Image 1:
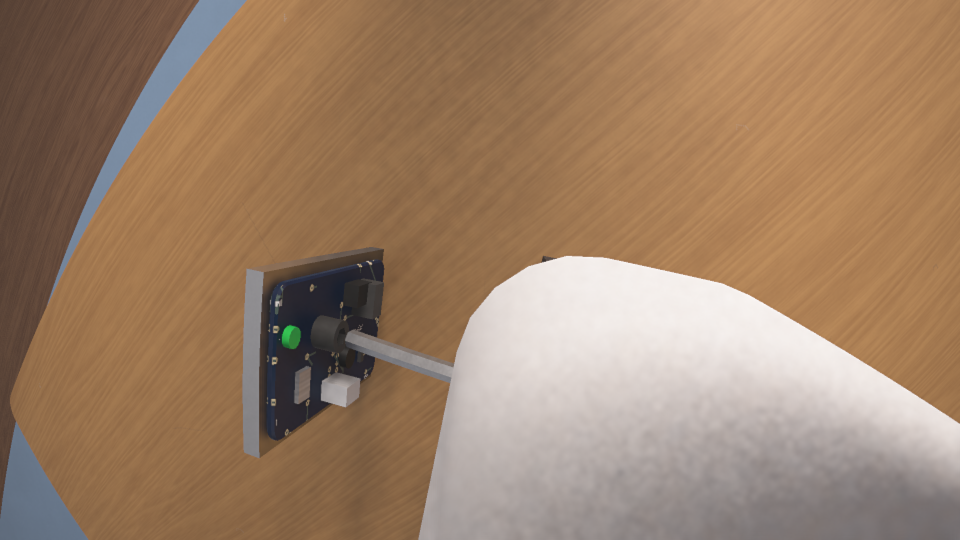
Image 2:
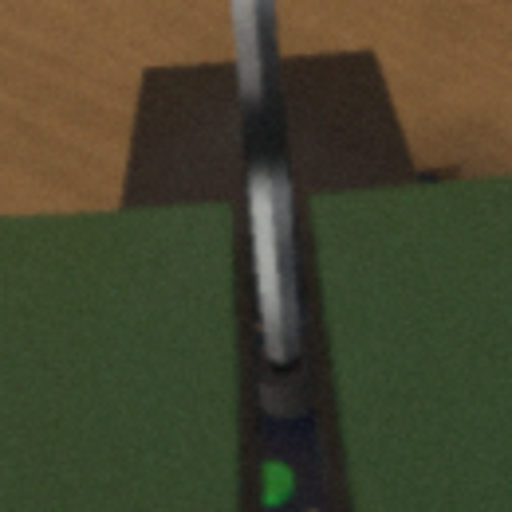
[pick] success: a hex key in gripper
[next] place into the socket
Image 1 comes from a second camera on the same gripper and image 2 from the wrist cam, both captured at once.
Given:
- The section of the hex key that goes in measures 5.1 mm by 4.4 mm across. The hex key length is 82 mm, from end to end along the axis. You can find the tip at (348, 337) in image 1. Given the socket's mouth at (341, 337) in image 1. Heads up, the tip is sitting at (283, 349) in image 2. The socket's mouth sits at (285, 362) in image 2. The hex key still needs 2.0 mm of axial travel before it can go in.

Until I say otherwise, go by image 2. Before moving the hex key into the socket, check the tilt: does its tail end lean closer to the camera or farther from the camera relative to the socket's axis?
closer
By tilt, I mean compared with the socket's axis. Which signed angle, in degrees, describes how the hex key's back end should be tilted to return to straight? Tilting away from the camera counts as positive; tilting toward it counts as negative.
+5°
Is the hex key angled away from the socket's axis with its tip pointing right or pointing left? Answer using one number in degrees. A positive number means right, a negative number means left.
-4
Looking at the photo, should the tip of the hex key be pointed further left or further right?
It should be pointed further right.
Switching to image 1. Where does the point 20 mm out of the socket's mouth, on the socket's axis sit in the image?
(409, 352)
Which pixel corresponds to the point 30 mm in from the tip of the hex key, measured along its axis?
(449, 372)
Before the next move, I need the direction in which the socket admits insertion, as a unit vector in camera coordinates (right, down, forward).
[-0.97, -0.17, 0.19]
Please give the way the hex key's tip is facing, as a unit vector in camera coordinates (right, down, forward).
[-0.93, -0.25, 0.25]
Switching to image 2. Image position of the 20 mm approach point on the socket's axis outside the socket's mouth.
(265, 265)
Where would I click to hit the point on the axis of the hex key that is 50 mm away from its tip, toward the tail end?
(260, 83)
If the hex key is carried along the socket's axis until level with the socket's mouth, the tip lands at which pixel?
(284, 358)
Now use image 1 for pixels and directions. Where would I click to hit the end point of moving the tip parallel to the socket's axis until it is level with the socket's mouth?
(342, 336)
